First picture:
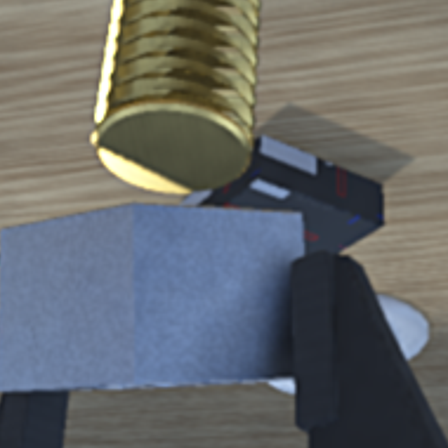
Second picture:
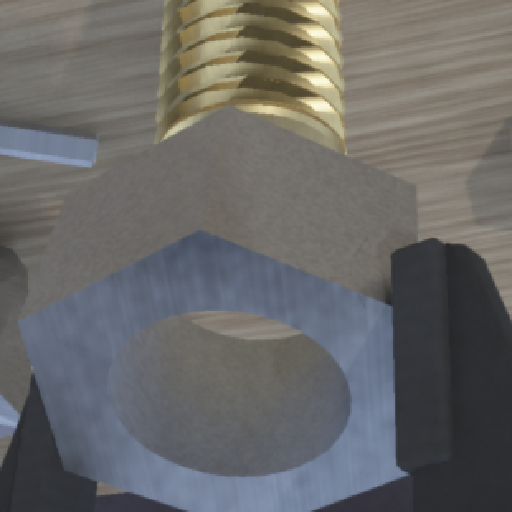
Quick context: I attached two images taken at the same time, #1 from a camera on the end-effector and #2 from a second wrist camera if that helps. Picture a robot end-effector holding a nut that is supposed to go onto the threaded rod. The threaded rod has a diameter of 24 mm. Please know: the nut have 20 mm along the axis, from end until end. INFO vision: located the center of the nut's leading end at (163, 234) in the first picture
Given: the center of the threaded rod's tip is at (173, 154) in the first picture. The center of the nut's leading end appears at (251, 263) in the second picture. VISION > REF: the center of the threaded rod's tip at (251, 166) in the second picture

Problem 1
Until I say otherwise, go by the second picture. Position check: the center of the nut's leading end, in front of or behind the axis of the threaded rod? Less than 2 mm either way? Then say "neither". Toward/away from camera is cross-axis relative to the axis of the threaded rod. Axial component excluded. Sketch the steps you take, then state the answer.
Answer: The second picture: leading end at (251, 263), threaded rod at (251, 166)
The first picture: leading end at (163, 234), threaded rod at (173, 154)
Let g be the gap along the axis, d the offset away from the second picture's camera, and s the offset to the right in the second picture
s ≈ 0.1 mm
In the second picture it looks 11.2 mm out along the axis: 0.82 g + 0.57 d = 11.2
In the first picture it looks 11.2 mm out along the axis: 0.84 g - 0.55 d + 0.04 s = 11.2
Solving: g = 13.5 mm, d = 0.2 mm
Answer: neither
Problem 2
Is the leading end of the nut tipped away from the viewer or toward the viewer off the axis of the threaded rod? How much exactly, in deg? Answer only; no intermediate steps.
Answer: Away, 18 degrees
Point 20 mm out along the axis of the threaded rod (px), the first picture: (159, 277)
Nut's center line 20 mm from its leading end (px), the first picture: (166, 382)
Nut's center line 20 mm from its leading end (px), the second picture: (230, 395)
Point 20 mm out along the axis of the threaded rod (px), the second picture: (250, 314)
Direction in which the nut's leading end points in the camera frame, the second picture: [0.04, -0.60, 0.80]
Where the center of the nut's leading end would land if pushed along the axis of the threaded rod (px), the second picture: (252, 167)
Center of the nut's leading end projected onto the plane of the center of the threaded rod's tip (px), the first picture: (172, 154)
